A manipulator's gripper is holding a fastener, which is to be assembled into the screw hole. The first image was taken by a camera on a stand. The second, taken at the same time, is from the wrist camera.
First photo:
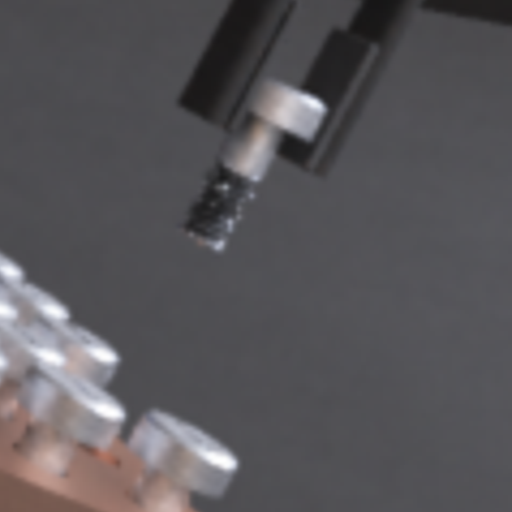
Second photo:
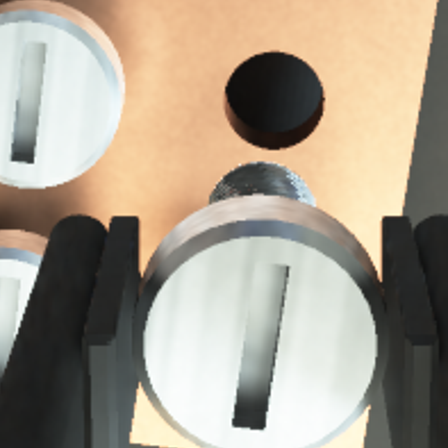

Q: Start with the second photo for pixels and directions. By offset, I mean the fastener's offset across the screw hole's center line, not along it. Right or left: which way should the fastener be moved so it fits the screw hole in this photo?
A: right
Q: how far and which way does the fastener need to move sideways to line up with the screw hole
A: 1 mm right
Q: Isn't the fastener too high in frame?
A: Yes
